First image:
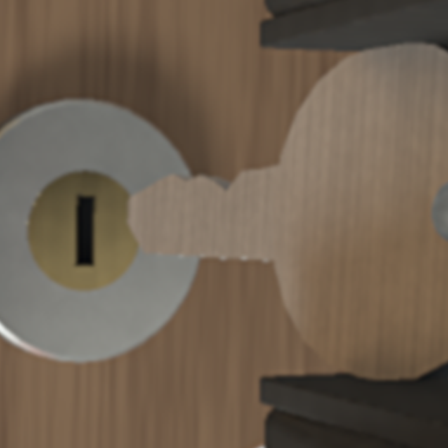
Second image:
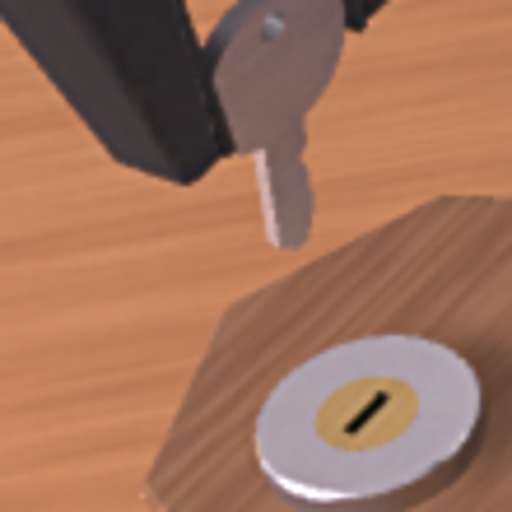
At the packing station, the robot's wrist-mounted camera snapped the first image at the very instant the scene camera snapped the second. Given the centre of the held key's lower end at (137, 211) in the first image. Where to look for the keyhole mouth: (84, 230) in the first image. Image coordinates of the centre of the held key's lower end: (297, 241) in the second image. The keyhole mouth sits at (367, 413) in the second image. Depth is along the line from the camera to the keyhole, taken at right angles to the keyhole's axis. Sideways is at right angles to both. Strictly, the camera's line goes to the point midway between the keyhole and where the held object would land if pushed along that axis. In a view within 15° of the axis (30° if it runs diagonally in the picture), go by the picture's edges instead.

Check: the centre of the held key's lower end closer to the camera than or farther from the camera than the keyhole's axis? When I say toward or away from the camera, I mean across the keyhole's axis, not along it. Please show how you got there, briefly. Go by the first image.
The first image: leading end at (137, 211), keyhole at (84, 230)
The second image: leading end at (297, 241), keyhole at (367, 413)
Let g be the gap along the axis, d the offset away from the first image's camera, and s the offset downward in the first image
s ≈ -2.1 mm
In the first image it looks 4.7 mm out along the axis: 0.33 g + 0.94 d + 0.02 s = 4.7
In the second image it looks 23.7 mm out along the axis: 0.73 g - 0.55 d - 0.42 s = 23.7
Solving: g = 27.7 mm, d = -4.7 mm
Final answer: Closer

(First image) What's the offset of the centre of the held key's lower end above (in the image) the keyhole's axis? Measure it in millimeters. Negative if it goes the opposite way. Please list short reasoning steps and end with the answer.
Leading end at (137, 211), keyhole at (84, 230)
Gap along the axis ≈ 27.8 mm
Pushed straight in, it lands at (44, 211)
Its miss has a component of 18.7 px up in the image
Scale that way ≈ 8.93 px/mm
Offset = 18.7 / 8.93 = 2.1 mm
Final answer: +2.1

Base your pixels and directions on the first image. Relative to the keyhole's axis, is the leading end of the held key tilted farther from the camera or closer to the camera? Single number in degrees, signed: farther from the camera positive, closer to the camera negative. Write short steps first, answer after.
If it were straight, the held key would be seen about 22° from end-on
It's seen about 32° from end-on
Its rear end leans 32 - 22 = 10° farther from the camera, so its leading end points closer to the camera
Final answer: -10

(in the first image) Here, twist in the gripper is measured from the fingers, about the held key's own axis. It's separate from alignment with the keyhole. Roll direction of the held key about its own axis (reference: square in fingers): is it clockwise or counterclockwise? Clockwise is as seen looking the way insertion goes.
Clockwise

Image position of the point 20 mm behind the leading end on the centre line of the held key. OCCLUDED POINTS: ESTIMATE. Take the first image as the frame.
(274, 211)

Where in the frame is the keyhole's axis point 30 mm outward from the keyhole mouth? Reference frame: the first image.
(195, 235)

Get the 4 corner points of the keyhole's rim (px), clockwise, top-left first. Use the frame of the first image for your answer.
(76, 194), (95, 195), (93, 266), (74, 266)

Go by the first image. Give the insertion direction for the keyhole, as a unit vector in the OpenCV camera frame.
[-0.29, 0.00, 0.96]

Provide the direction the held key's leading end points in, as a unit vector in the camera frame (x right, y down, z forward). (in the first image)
[-0.46, 0.00, 0.89]

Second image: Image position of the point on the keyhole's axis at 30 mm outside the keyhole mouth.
(311, 250)

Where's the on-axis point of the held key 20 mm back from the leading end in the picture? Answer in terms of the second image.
(280, 136)

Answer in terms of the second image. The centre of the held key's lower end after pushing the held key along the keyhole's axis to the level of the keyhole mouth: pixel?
(348, 391)
